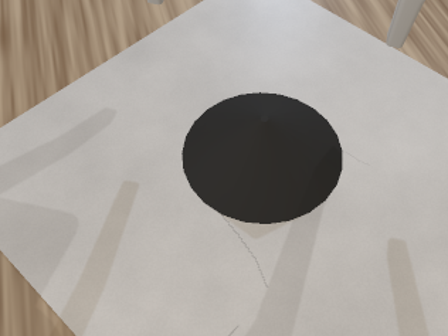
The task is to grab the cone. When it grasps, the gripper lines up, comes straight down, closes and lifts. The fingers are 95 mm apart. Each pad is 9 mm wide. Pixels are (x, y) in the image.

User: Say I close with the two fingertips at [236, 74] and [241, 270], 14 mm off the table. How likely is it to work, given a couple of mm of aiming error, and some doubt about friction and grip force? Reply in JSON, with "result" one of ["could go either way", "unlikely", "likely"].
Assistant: {"result": "unlikely"}
